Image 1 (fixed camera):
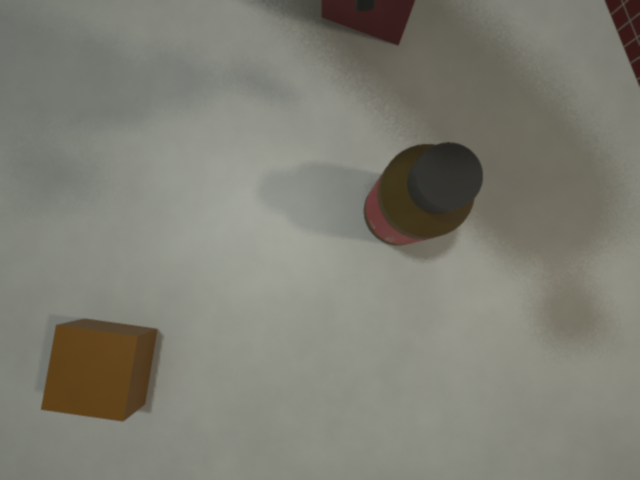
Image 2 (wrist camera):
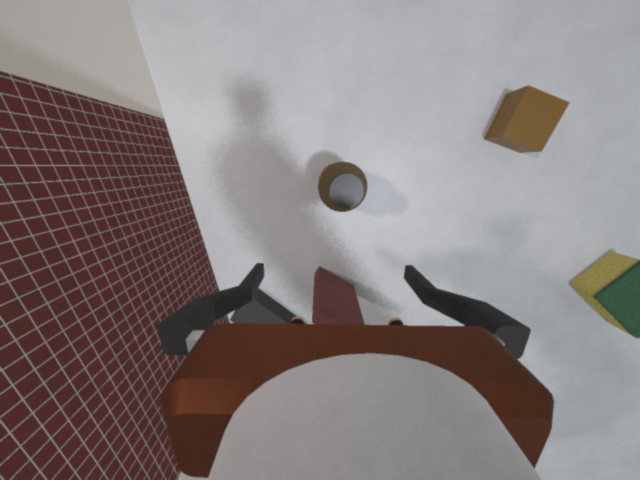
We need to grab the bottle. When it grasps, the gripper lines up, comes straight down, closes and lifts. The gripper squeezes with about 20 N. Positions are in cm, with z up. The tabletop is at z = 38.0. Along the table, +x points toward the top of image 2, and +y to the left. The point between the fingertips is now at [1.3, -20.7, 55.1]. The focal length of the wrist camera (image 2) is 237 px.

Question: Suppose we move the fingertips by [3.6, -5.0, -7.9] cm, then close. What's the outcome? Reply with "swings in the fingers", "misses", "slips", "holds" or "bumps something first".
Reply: bumps something first
